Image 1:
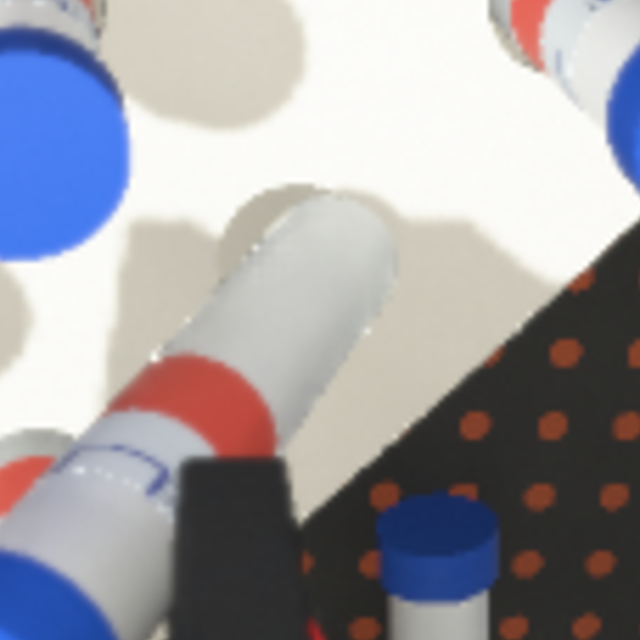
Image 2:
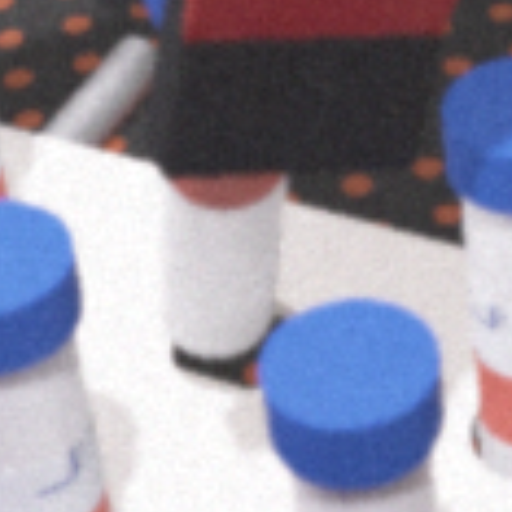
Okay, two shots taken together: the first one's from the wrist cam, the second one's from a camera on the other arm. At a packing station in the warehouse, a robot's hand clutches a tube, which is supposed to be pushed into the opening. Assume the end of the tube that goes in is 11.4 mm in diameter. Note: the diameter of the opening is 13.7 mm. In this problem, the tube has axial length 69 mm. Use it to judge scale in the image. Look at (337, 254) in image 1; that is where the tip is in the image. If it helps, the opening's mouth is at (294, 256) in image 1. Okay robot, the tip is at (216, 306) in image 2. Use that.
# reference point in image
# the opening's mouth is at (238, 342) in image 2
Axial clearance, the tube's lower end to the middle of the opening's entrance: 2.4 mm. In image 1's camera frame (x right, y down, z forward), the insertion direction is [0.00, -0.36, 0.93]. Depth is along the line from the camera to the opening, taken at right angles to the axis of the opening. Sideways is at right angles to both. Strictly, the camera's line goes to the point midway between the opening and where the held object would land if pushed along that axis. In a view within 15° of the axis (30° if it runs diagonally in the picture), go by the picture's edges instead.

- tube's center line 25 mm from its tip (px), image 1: (241, 374)
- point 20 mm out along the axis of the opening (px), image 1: (330, 354)
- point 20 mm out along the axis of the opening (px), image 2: (216, 186)
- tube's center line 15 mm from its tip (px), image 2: (219, 242)
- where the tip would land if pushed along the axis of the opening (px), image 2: (219, 323)
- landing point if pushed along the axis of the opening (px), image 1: (332, 244)
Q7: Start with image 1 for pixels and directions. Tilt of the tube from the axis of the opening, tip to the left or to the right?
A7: right
